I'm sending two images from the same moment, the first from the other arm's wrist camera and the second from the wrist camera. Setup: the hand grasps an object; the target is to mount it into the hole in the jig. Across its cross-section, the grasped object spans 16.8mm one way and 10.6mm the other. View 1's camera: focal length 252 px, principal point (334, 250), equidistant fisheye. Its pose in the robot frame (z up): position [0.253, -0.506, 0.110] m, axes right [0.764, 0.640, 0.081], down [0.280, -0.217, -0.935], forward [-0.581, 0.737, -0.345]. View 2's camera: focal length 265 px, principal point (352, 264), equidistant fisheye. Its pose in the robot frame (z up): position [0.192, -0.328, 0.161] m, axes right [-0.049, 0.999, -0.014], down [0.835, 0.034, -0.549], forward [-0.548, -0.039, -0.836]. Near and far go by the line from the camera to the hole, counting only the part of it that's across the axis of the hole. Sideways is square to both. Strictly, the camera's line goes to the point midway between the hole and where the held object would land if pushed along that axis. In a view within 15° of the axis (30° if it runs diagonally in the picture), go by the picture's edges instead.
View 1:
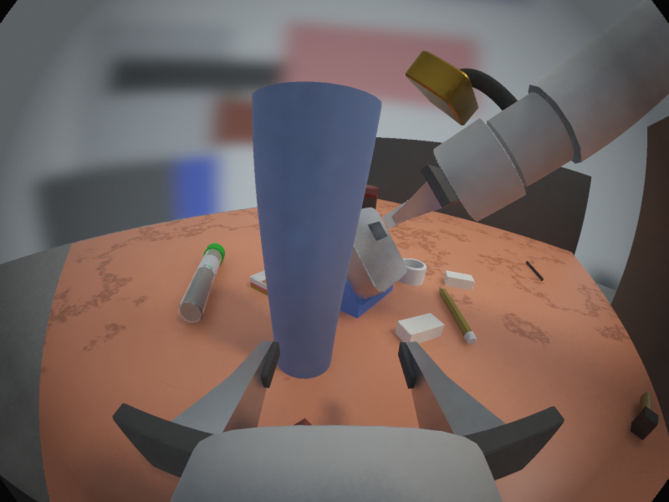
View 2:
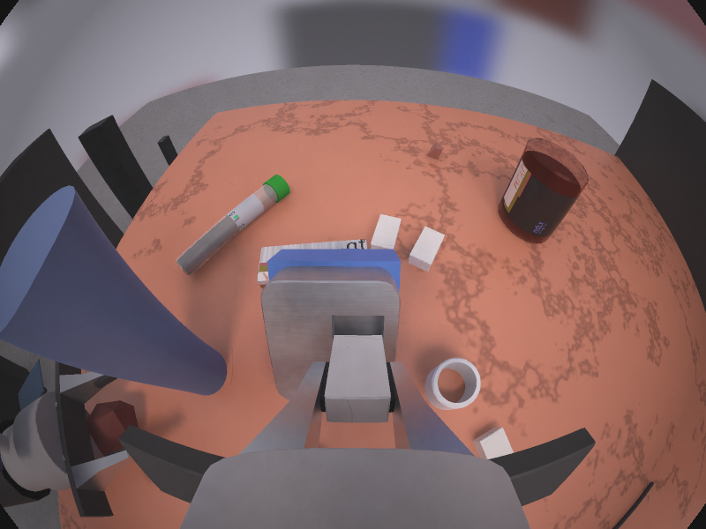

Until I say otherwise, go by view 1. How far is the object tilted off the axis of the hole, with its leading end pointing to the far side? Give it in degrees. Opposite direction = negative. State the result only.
0
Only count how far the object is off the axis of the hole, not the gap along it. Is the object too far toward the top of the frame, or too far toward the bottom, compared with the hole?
Too far toward the top
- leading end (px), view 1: (389, 221)
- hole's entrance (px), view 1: (378, 230)
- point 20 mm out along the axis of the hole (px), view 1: (396, 219)
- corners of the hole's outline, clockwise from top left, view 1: (367, 224), (379, 221), (387, 236), (376, 241)
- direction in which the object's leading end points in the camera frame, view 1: [-0.65, 0.40, 0.65]
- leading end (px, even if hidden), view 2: (358, 346)
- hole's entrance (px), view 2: (357, 331)
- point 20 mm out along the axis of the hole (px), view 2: (357, 360)
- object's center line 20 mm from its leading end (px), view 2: (357, 383)
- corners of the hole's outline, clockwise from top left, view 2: (331, 315), (384, 315), (382, 346), (332, 346)
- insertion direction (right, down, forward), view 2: [0.02, -0.28, 0.96]
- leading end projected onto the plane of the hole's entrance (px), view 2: (358, 328)
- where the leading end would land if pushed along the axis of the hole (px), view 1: (377, 229)
